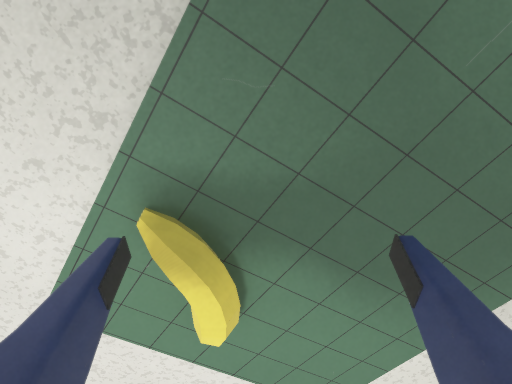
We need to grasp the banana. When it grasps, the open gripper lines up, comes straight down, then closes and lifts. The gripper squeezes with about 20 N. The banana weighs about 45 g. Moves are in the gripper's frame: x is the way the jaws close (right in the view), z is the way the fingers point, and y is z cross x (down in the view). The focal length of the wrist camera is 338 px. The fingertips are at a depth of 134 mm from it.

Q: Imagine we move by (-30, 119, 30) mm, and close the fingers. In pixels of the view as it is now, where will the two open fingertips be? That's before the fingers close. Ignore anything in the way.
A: (138, 343) and (293, 343)

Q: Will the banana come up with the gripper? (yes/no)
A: no
